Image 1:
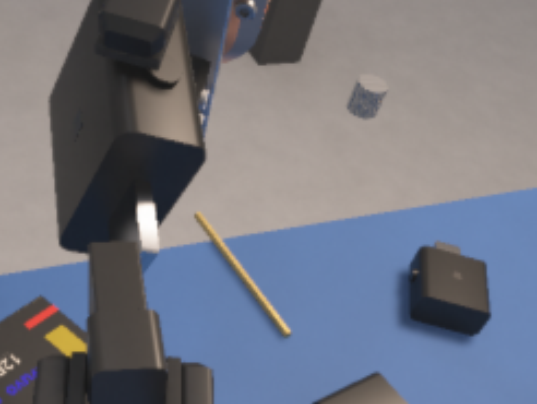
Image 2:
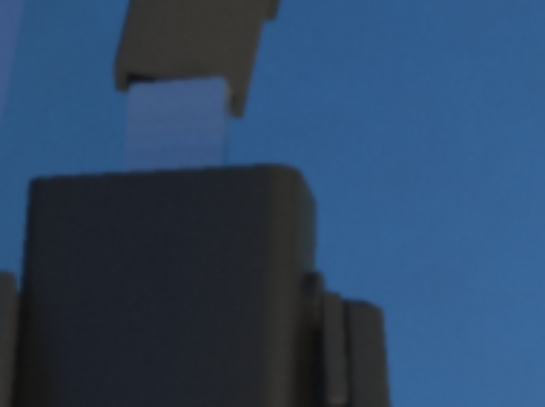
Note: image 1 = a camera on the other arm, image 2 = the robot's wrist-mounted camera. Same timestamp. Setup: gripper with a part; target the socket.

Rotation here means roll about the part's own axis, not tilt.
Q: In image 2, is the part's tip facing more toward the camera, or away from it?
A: away
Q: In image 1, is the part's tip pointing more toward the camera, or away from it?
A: toward
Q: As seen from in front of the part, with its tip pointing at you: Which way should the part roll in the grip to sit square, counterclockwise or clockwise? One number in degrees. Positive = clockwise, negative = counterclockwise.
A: -19
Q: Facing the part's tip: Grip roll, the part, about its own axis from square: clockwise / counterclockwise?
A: clockwise
